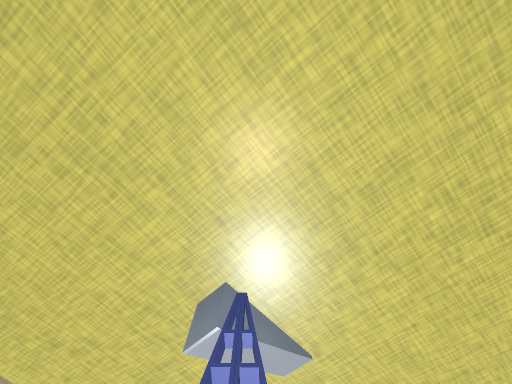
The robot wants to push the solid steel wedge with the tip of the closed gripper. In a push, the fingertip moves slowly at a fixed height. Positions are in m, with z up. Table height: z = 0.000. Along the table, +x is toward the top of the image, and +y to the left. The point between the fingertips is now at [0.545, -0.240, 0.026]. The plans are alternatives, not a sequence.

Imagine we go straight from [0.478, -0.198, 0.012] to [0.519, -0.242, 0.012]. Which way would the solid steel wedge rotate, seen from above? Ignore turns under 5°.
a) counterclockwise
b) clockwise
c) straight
b

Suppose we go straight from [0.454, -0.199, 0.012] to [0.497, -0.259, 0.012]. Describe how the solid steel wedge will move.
It slides, and turns counterclockwise by about 45° (seen from above).

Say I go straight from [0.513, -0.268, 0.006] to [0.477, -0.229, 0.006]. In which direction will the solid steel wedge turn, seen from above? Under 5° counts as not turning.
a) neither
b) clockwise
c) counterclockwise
b

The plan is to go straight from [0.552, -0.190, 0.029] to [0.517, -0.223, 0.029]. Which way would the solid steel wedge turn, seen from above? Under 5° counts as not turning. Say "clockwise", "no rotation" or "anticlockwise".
no rotation

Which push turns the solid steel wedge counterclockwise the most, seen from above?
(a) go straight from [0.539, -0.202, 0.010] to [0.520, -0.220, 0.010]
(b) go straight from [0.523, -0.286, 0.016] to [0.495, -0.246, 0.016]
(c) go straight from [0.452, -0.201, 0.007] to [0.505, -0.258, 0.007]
(c)

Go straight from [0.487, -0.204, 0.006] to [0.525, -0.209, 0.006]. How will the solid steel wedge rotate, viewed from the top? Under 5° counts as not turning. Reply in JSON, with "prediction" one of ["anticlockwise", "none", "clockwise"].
{"prediction": "clockwise"}

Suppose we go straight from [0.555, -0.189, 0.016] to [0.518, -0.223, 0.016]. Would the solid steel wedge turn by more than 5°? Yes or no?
No

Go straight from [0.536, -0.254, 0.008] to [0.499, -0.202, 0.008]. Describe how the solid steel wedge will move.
It slides, and turns counterclockwise by about 50° (seen from above).
